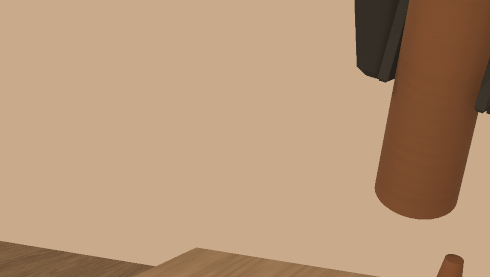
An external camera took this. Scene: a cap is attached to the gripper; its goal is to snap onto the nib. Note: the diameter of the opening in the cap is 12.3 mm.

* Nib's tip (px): (454, 258)
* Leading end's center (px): (415, 193)
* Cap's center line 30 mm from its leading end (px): (445, 53)
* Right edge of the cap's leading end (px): (456, 203)
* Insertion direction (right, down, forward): [-0.20, 0.91, 0.35]
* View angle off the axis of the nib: 63°
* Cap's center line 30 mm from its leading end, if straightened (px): (452, 40)
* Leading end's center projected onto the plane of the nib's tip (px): (405, 238)
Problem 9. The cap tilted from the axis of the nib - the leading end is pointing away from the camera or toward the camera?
Away
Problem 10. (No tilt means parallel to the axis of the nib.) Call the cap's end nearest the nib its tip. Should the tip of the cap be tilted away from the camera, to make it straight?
No
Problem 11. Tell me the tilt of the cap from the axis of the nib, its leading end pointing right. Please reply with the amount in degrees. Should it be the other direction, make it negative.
+1
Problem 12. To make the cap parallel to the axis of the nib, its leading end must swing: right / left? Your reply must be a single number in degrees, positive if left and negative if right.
+1
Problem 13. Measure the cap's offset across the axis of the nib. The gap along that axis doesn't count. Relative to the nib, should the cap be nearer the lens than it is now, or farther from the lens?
Nearer
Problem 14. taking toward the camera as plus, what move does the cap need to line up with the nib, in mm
+3 mm
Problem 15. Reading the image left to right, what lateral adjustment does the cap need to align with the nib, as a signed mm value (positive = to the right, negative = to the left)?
+10 mm
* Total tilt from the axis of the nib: 12°
